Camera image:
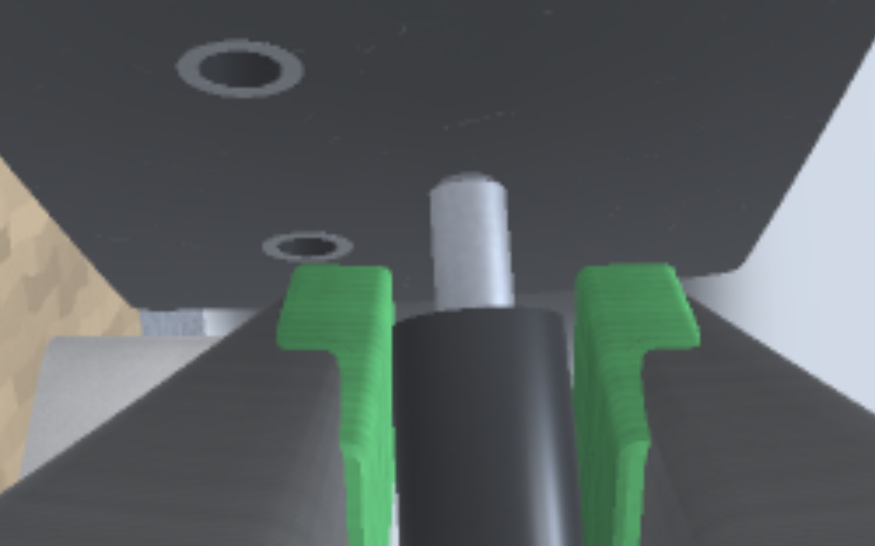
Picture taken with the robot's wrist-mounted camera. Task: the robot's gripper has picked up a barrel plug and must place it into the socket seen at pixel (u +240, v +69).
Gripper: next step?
Swing the barrel plug's back end 2° to the near side, pivoting on its tip. Shift the barrel plug 15.7 mm left and 9.0 mm to the near side. Then guide it straight in.
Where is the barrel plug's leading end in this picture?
[466, 182]
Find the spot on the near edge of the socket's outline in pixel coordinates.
[236, 50]
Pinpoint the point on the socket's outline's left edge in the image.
[198, 70]
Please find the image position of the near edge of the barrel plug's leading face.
[468, 173]
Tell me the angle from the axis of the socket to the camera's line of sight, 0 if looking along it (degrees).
64°
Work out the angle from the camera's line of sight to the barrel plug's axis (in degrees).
71°
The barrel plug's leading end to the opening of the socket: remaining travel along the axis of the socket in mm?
5.3 mm
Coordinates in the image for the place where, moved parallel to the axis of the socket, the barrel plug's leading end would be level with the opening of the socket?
[461, 117]
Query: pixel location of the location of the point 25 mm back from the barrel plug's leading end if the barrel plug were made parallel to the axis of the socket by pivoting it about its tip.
[494, 520]
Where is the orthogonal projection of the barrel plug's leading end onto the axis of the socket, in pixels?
[239, 139]
